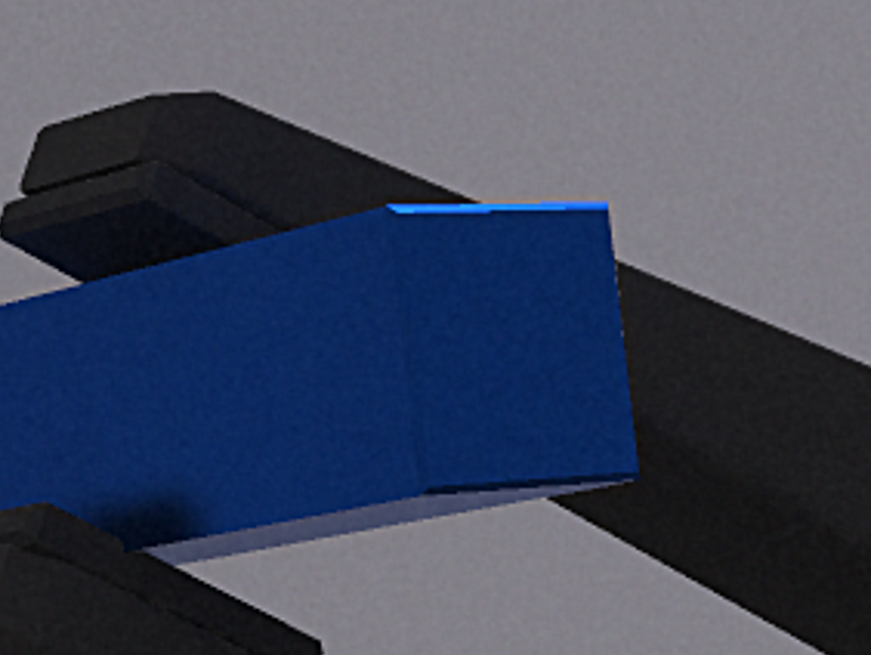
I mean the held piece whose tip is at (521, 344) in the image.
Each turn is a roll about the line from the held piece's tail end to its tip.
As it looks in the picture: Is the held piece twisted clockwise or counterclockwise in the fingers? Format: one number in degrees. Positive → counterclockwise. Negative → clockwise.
27

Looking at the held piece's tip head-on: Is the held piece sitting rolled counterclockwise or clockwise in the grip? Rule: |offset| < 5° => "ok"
Counterclockwise

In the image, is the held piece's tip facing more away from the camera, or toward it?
Toward
